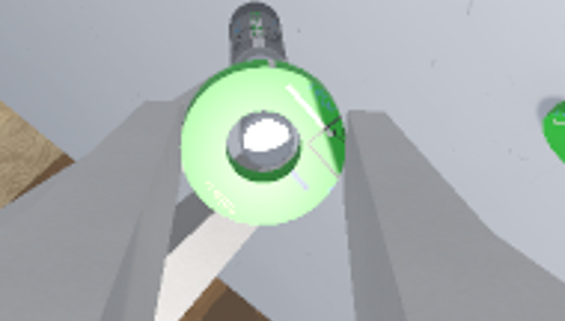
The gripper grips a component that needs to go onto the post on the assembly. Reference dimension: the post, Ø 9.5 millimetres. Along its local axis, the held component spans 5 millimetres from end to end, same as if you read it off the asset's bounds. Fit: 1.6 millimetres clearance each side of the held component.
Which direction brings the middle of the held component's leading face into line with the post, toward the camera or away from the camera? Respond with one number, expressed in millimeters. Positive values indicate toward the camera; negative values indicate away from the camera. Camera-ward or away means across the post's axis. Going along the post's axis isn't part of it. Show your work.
Leading end at (262, 136), post at (267, 143)
Gap along the axis ≈ 3.2 mm
Pushed straight on, it lands at (261, 130)
Its miss has a component of 13.4 px toward the camera
Scale that way ≈ 5.47 px/mm
Offset = 13.4 / 5.47 = 2.4 mm
=> -2.4
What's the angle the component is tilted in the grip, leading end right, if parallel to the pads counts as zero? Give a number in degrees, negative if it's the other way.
-3
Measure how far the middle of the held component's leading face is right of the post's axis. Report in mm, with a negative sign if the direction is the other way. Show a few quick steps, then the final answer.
Leading end at (262, 136), post at (267, 143)
Gap along the axis ≈ 3.2 mm
Pushed straight on, it lands at (261, 130)
Its miss has a component of 4.0 px left
Scale that way ≈ 5.71 px/mm
Offset = 4.0 / 5.71 = 0.7 mm
=> -0.7
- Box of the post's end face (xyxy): [244, 120, 290, 165]
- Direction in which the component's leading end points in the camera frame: [-0.03, -0.16, 0.99]
